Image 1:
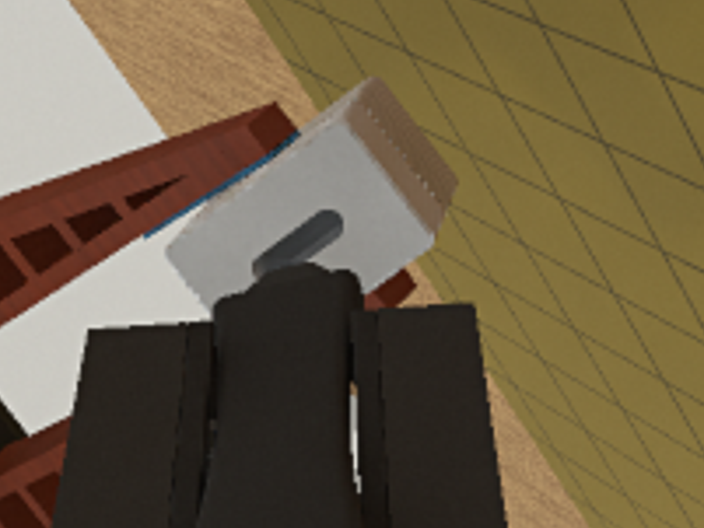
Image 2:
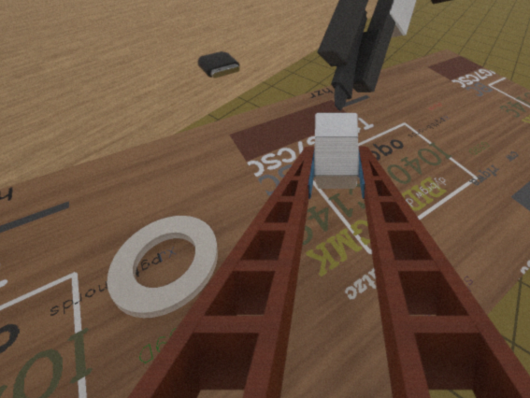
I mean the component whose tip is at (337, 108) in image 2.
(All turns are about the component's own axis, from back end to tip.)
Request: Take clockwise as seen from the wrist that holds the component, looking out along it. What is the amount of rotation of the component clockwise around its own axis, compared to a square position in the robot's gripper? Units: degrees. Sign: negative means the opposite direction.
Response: -10
